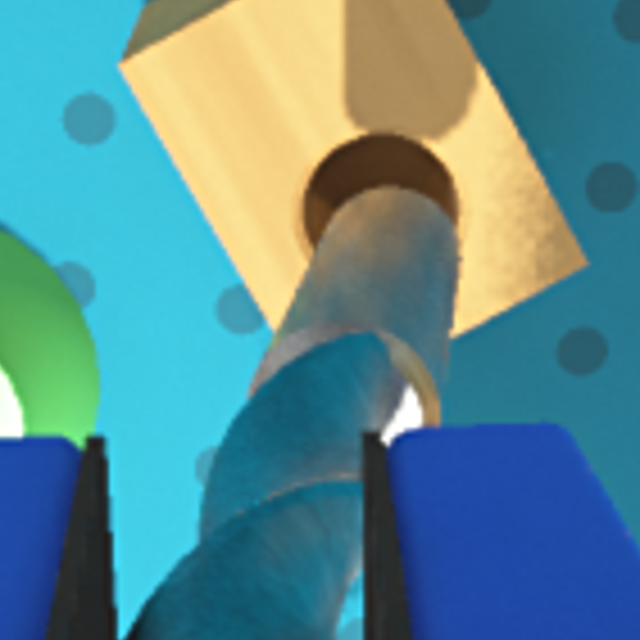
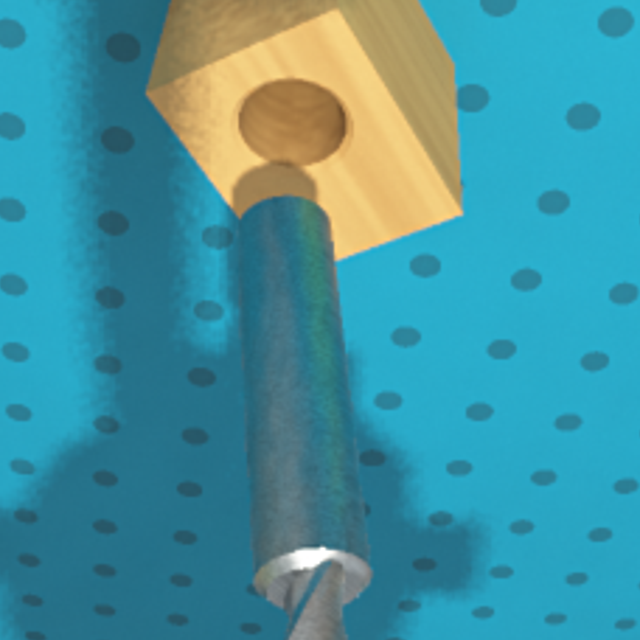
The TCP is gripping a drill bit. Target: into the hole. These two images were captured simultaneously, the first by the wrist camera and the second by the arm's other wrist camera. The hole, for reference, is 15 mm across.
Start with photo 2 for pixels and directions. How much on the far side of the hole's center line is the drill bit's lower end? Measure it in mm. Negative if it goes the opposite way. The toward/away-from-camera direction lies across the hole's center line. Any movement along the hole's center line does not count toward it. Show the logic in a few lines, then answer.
Photo 2: leading end at [283, 223], hole at [291, 128]
Photo 1: leading end at [391, 253], hole at [381, 212]
Let g be the gap along the axis, d the offset away from photo 2's camera, and s the offset to the right in photo 2
s ≈ 0.2 mm
In photo 2 it looks 12.0 mm out along the axis: 0.6 g + 0.8 d = 12.0
In photo 1 it looks 3.7 mm out along the axis: 0.25 g - 0.92 d - 0.3 s = 3.7
Solving: g = 18.7 mm, d = 1.0 mm
Answer: 1.0
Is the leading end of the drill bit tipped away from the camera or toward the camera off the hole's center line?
Toward
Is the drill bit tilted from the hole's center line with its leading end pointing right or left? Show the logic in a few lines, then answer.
Leading end at [283, 223]
50 mm back along its center line: [312, 572]
If it were straight, that would be at [252, 556]
The difference has a component of 61.6 px right
At about 9.95 px/mm, that's 61.6 / 9.95 = 6.2 mm
Its back end leans asin(6.2 / 50) = 7° that way, so its leading end points left
Answer: Left
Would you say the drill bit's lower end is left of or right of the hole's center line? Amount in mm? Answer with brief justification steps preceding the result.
Leading end at [283, 223], hole at [291, 128]
Gap along the axis ≈ 18.6 mm
Pushed straight in, it lands at [293, 134]
Its miss has a component of 1.7 px right
Scale that way ≈ 7.32 px/mm
Offset = 1.7 / 7.32 = 0.2 mm
Answer: Right, 0.2 mm
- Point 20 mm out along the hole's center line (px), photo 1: [394, 268]
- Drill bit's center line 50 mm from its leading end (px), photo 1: [343, 411]
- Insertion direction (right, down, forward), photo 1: [-0.02, -0.21, 0.98]
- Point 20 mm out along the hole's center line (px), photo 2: [281, 224]
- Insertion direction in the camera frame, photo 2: [-0.01, -0.71, 0.71]
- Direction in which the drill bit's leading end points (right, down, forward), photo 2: [-0.12, -0.75, 0.65]
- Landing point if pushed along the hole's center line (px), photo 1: [380, 202]
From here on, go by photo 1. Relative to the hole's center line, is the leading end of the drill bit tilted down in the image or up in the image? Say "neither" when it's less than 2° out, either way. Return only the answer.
Down
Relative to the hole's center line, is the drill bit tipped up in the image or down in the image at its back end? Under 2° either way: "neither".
Up
